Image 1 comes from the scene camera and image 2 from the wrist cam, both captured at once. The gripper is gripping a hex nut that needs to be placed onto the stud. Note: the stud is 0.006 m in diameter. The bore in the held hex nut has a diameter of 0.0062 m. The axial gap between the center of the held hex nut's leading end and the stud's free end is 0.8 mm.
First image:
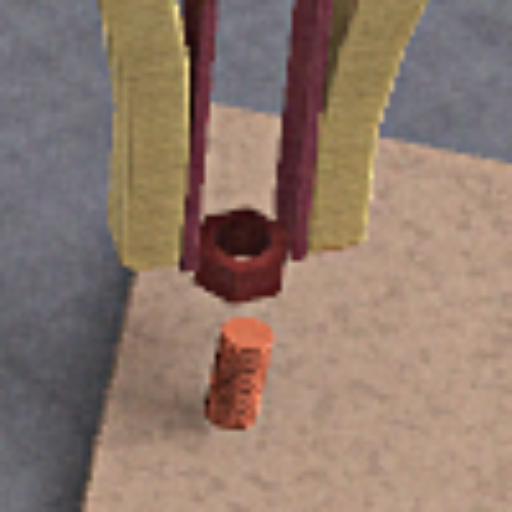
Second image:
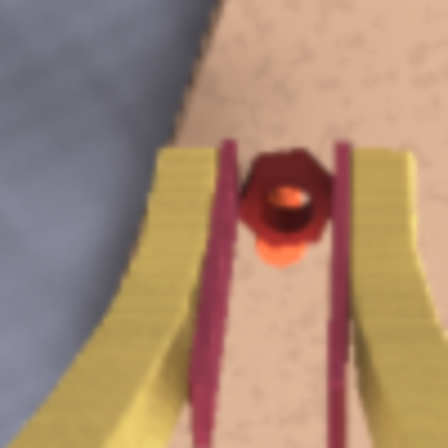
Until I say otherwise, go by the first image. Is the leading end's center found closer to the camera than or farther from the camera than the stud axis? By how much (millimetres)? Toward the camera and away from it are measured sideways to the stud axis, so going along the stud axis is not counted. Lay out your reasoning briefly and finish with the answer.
The first image: leading end at [239, 274], stud at [248, 332]
The second image: leading end at [288, 183], stud at [281, 246]
Let g be the gap along the axis, d the offset away from the first image's camera, and s the offset to the right in the first image
s ≈ -2.3 mm
In the first image it looks 6.0 mm out along the axis: 0.8 g + 0.6 d = 6.0
In the second image it looks -6.9 mm out along the axis: 0.59 g - 0.74 d + 0.33 s = -6.9
Solving: g = 0.8 mm, d = 8.9 mm
Final answer: 8.9 mm farther

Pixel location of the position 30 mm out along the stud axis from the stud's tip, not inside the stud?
[298, 106]

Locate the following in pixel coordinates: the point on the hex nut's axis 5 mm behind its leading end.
[242, 239]

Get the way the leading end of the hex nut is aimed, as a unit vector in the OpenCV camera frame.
[-0.01, 0.68, 0.74]

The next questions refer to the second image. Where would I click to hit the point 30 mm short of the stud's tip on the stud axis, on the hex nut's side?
[302, 426]

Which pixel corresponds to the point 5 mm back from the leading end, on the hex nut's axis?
[286, 211]

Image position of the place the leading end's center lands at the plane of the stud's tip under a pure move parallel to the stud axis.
[287, 179]

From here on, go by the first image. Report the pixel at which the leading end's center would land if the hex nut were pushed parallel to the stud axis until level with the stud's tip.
[238, 280]

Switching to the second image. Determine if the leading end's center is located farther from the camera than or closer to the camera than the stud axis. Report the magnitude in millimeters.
9.0 mm closer
